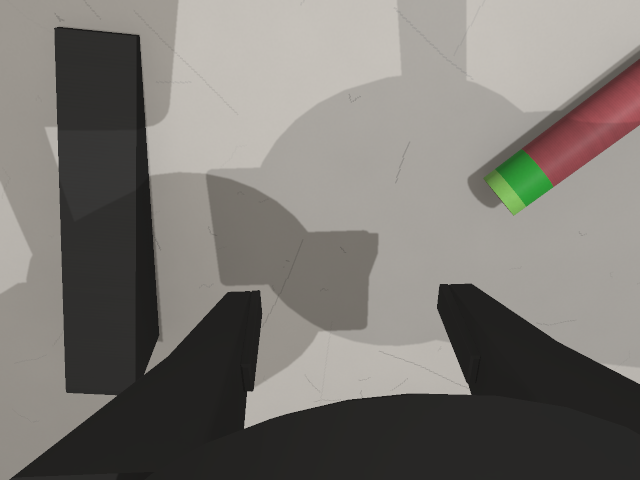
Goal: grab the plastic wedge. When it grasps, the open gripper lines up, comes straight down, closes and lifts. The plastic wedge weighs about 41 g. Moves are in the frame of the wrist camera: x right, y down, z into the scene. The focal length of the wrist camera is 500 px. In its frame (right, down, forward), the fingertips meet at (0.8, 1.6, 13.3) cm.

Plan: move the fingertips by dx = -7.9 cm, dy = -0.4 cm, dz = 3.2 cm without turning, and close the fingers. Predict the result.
It's held firmly, and lifts cleanly.

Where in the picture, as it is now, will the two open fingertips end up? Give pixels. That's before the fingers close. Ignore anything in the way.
(32, 277) and (175, 272)

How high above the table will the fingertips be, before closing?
1.7 cm
